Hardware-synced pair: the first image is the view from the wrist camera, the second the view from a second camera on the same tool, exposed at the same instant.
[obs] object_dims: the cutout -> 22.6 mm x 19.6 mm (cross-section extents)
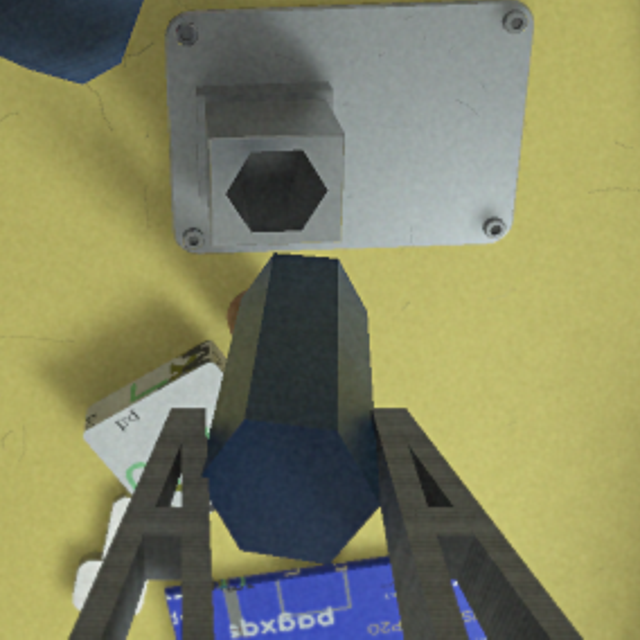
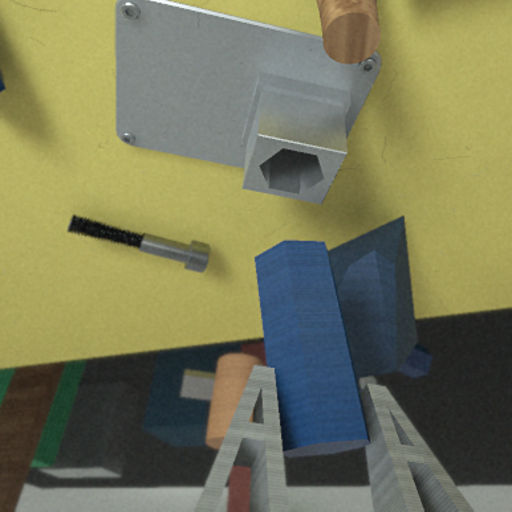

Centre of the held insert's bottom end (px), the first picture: (303, 305)
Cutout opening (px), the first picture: (276, 192)
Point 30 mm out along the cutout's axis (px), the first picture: (296, 261)
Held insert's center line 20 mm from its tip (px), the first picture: (297, 368)
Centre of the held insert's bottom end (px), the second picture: (293, 258)
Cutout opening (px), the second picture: (292, 172)
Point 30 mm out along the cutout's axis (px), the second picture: (290, 244)
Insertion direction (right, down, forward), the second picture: [0.07, -0.74, 0.67]
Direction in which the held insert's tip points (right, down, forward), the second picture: [-0.10, -0.81, 0.57]
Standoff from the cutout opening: 38 mm
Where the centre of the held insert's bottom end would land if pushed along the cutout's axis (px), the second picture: (295, 163)
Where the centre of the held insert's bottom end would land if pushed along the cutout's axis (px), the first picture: (277, 210)
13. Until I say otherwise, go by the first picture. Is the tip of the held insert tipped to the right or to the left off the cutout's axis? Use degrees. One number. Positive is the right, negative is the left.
9.7
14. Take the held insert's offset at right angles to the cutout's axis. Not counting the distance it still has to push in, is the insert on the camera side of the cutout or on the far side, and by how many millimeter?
On the far side, 4 mm.
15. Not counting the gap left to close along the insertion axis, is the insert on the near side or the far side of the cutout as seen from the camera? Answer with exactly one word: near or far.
far
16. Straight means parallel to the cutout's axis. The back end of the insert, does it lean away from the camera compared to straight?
No
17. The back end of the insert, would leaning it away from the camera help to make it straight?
Yes
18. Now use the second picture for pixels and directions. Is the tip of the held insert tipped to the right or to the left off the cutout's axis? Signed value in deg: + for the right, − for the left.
-9.6
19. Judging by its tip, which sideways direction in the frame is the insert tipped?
Left
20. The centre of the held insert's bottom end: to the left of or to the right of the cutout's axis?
Right
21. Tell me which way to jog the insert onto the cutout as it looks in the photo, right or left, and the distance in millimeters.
Left, 1 millimeter
